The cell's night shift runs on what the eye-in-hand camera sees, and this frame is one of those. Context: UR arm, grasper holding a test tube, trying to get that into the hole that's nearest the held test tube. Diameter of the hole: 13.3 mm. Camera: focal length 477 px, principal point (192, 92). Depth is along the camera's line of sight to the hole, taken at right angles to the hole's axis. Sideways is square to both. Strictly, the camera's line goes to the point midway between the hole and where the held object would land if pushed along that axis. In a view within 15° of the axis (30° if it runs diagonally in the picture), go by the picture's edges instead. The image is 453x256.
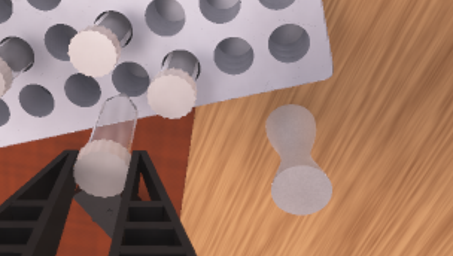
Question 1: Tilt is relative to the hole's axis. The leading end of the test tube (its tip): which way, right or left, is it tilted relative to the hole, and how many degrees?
Left, 7°
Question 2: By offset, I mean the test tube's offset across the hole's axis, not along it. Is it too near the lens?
No
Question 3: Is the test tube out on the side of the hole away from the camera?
Yes
